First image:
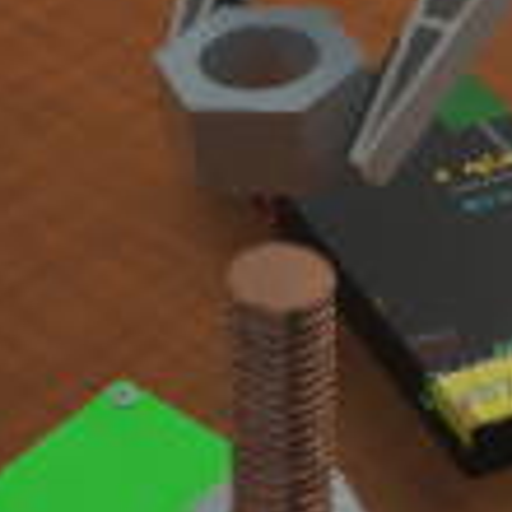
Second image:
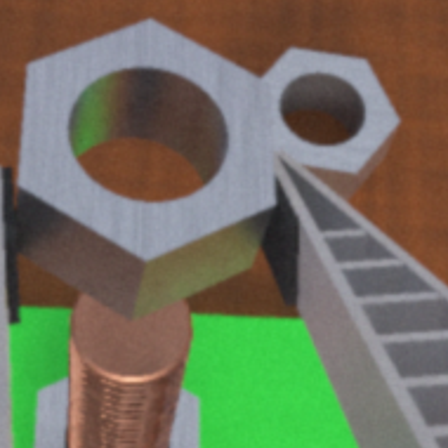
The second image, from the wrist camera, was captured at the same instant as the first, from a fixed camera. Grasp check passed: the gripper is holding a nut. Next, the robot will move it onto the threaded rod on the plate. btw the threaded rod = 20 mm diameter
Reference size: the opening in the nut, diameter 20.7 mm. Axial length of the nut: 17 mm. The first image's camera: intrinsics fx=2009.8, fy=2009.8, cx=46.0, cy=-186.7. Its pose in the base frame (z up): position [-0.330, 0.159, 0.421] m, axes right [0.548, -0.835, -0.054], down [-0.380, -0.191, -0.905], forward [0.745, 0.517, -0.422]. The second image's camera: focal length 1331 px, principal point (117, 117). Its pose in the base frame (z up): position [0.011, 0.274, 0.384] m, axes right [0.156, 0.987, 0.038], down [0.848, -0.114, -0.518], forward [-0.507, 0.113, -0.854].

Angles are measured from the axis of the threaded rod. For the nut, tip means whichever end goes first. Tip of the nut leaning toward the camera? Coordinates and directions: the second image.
Yes
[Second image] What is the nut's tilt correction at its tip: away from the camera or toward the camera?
The tip needs 3.4° away from the camera.
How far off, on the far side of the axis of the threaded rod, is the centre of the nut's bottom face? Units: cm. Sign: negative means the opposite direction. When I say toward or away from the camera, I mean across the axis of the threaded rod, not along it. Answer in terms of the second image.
0.45
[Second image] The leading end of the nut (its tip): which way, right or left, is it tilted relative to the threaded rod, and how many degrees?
Left, 3.2°
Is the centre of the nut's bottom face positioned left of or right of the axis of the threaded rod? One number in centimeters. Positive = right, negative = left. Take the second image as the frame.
-0.16
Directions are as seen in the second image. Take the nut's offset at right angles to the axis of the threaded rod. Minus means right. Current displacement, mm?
1.6 mm
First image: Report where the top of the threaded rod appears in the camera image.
(280, 274)
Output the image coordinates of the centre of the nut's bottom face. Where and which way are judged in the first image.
(268, 140)
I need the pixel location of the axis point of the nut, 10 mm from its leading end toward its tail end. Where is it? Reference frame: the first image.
(262, 91)
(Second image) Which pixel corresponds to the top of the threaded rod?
(131, 322)
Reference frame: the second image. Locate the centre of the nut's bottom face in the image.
(134, 200)
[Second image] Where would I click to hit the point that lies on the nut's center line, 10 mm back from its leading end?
(142, 161)
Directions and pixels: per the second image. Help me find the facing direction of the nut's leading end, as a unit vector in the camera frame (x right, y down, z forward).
[-0.10, 0.56, 0.82]
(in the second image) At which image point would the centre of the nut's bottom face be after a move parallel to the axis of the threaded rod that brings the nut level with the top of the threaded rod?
(124, 294)
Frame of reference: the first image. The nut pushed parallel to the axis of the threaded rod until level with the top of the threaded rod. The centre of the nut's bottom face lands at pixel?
(269, 290)
